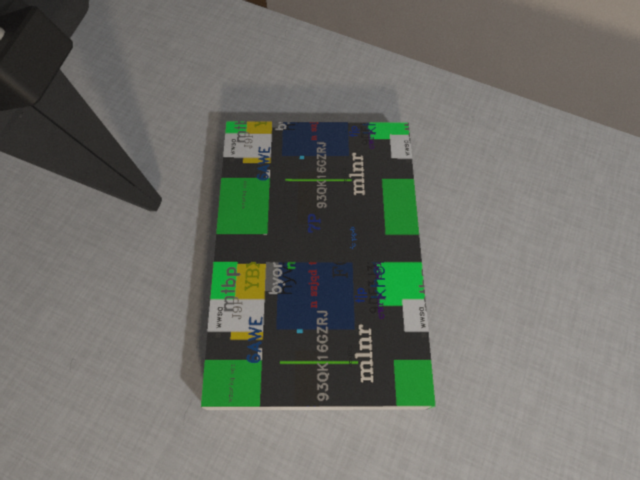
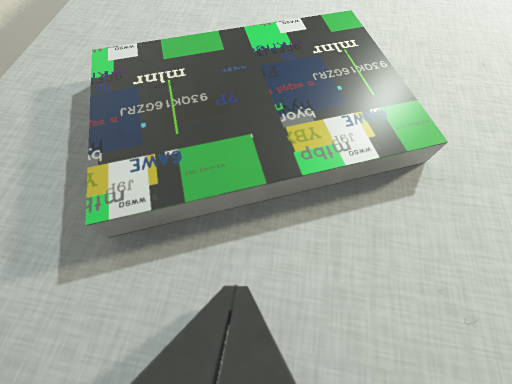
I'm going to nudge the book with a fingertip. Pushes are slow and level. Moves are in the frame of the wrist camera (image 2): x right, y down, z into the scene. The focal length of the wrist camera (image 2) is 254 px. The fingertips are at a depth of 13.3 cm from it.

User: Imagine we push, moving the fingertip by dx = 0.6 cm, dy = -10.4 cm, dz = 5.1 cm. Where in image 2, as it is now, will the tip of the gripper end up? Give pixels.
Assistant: (249, 120)

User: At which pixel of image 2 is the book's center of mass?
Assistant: (251, 103)

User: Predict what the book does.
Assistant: It slides along with almost no turn.
